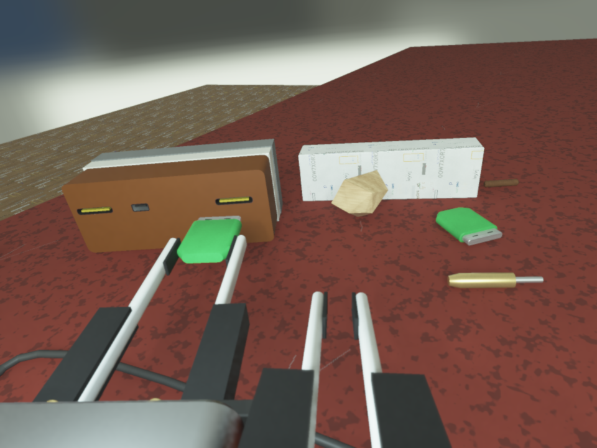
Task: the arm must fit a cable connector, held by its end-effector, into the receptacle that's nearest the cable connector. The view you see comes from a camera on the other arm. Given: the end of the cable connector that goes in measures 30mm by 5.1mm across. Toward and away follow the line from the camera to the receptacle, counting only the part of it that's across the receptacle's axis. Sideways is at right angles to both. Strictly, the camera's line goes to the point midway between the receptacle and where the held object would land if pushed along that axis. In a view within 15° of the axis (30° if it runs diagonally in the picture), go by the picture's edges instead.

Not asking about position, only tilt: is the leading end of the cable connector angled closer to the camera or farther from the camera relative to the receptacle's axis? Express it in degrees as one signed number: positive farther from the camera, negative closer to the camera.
0
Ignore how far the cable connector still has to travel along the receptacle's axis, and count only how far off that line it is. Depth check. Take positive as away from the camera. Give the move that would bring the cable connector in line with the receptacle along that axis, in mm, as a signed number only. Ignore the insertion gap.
+6.4
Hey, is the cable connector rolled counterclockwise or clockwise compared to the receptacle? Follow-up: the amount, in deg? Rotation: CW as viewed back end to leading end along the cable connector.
2° clockwise
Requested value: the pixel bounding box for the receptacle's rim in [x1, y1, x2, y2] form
[215, 196, 252, 204]
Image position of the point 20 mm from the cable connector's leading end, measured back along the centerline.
(213, 234)
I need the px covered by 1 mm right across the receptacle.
1.3
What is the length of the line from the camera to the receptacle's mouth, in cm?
31.0 cm
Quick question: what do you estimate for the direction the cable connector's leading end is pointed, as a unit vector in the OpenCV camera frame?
[0.03, -0.49, 0.87]
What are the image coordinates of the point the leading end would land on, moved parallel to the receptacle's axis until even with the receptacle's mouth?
(232, 192)
